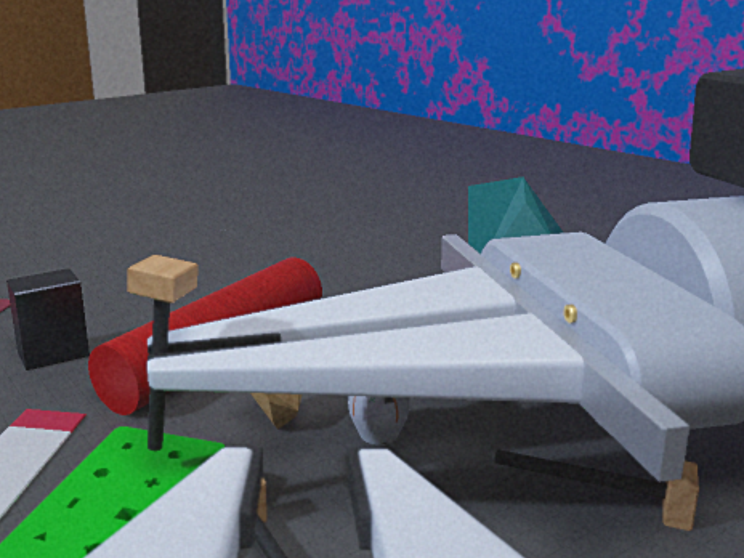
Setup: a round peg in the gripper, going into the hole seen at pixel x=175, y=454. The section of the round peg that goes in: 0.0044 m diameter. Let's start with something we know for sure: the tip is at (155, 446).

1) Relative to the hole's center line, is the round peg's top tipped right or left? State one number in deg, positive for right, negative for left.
7
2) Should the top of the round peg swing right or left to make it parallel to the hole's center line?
left
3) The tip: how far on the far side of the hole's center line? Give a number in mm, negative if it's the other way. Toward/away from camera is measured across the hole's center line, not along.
-6.8
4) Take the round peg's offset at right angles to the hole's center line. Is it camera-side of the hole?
Yes.
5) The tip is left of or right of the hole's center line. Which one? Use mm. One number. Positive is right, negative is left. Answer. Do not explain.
-5.6
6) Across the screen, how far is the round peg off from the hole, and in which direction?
5.6 mm to the left
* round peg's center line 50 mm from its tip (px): (163, 281)
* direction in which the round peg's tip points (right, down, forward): [-0.09, 0.95, 0.30]
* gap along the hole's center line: 7.7 mm
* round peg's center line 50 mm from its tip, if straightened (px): (139, 282)
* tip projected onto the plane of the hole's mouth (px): (157, 470)
